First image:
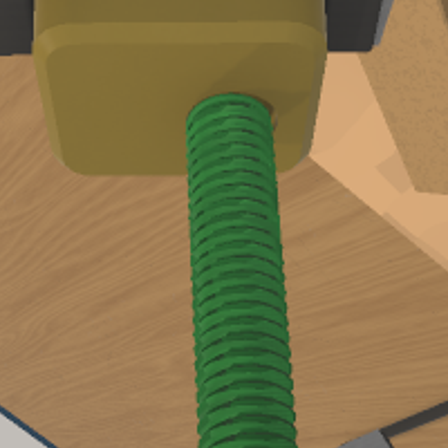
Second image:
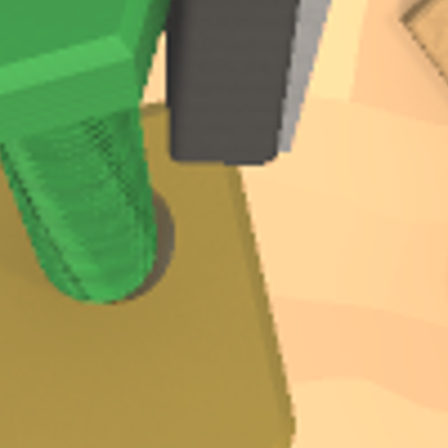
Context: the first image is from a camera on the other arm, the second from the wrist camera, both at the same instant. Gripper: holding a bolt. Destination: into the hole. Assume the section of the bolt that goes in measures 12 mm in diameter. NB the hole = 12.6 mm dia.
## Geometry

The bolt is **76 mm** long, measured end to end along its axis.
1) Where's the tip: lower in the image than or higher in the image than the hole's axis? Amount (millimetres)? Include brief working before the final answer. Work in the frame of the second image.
Tip at (97, 243), hole at (110, 237)
Gap along the axis ≈ 1.1 mm
Pushed straight in, it lands at (96, 246)
Its miss has a component of 9.2 px toward the bottom of the picture
Scale that way ≈ 10.59 px/mm
Offset = 9.2 / 10.59 = 0.9 mm
So: 0.9 mm lower
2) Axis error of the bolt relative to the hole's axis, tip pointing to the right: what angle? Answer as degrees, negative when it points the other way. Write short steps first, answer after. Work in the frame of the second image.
Tip at (97, 243)
50 mm back along its center line: (51, 66)
If it were straight, that would be at (120, 62)
The difference has a component of 69.3 px to the left
At about 13.52 px/mm, that's 69.3 / 13.52 = 5.1 mm
Its back end leans asin(5.1 / 50) = 6° that way, so its tip points to the right
So: 6
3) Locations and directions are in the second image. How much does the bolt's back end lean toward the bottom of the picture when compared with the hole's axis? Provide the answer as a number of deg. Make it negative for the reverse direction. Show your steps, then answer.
Tip at (97, 243)
50 mm back along its center line: (51, 66)
If it were straight, that would be at (120, 62)
The difference has a component of 3.6 px toward the bottom of the picture
At about 14.01 px/mm, that's 3.6 / 14.01 = 0.3 mm
Its back end leans asin(0.3 / 50) = 0° that way
So: 0
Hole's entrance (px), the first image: (231, 122)
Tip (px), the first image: (228, 122)
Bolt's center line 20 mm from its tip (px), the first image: (235, 244)
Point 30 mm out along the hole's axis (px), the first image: (237, 319)
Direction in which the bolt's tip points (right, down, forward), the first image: [-0.04, -0.91, 0.40]
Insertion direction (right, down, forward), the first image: [-0.02, -0.95, 0.31]
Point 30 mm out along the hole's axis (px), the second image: (124, 140)
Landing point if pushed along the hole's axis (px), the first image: (228, 115)
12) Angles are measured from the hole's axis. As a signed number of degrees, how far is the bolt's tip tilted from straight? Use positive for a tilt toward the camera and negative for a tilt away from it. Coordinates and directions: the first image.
-6°
